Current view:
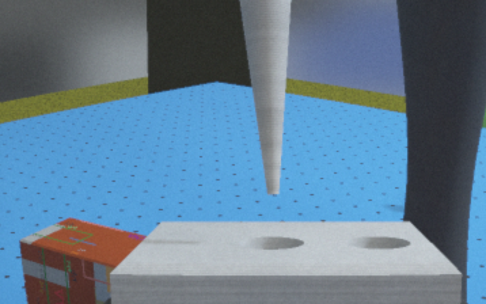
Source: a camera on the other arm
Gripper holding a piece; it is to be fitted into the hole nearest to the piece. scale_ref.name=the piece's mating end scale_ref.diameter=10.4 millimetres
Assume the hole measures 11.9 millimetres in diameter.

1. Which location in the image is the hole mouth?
[271, 242]
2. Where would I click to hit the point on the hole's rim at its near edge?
[271, 249]
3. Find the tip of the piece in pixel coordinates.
[273, 194]
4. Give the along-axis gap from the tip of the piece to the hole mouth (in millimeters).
8.7 mm
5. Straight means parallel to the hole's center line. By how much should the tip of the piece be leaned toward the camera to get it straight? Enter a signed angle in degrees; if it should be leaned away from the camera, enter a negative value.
-9°
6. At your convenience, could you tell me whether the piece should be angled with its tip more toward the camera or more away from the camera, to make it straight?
Away
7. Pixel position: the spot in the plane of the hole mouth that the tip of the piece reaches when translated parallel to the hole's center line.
[273, 242]
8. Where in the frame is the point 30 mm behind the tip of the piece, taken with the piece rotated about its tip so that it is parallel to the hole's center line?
[273, 25]
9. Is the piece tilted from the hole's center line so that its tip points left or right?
right
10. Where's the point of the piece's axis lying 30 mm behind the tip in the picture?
[266, 30]
